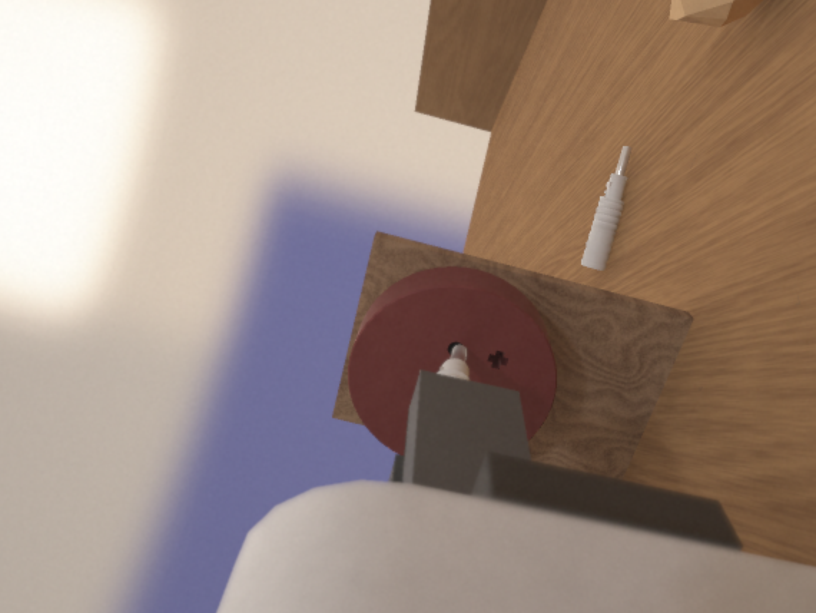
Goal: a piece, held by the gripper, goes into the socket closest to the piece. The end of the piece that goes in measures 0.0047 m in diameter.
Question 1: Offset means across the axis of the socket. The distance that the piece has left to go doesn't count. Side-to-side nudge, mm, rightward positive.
-1 mm
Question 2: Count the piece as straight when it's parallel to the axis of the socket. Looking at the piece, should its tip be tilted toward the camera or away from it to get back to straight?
toward
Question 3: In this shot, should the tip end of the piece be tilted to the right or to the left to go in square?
It should be tilted to the left.
